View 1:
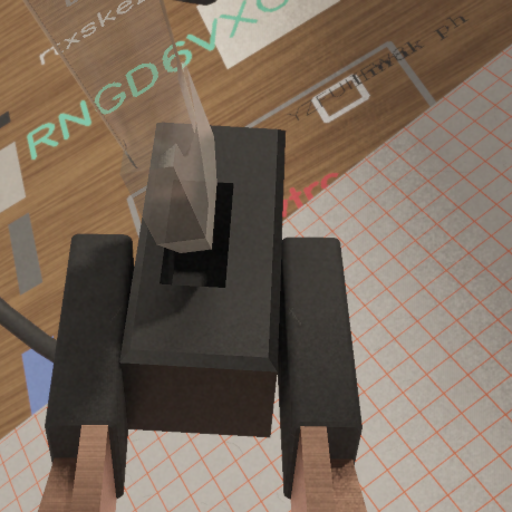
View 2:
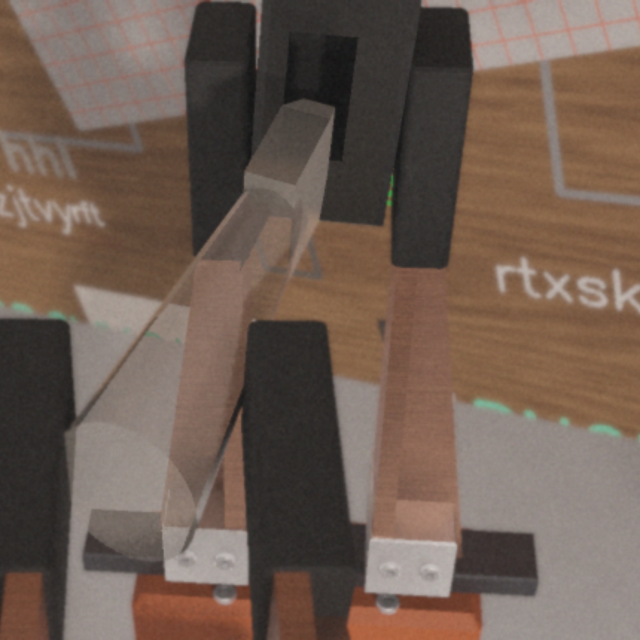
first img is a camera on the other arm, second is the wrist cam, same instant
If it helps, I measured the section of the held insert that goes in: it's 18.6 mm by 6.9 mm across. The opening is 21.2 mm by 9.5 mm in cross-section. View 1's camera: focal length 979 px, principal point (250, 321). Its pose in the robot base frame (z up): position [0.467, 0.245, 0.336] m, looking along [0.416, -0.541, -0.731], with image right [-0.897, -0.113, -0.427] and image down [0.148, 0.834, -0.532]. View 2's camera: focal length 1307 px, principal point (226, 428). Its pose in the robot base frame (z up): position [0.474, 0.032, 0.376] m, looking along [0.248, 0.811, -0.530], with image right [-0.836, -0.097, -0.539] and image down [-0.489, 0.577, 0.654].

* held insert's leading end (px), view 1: (199, 217)
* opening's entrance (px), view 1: (198, 231)
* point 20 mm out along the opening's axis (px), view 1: (197, 129)
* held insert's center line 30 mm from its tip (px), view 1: (127, 57)
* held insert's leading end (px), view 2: (315, 137)
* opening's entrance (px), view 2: (316, 99)
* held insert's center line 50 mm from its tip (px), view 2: (180, 391)
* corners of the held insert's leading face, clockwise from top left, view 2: (303, 98), (335, 107), (327, 175), (297, 166)
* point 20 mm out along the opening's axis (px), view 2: (310, 187)
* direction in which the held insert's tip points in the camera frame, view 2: [0.37, -0.74, 0.57]
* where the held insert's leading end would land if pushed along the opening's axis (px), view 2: (317, 113)
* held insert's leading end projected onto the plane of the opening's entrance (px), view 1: (199, 243)
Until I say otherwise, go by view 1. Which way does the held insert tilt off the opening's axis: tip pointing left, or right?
right
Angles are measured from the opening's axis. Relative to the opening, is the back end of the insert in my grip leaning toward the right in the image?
No
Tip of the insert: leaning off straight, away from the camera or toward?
Away
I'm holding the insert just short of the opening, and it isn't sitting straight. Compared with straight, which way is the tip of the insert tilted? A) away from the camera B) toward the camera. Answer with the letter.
A
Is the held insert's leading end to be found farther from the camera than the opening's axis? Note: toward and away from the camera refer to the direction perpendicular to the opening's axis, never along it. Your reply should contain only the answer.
no
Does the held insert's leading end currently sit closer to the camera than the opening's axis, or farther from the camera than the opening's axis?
closer
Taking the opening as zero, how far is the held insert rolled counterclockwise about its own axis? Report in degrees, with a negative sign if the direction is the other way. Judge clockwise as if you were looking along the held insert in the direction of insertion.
0
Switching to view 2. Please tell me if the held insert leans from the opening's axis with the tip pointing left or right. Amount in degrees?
right, 16 degrees
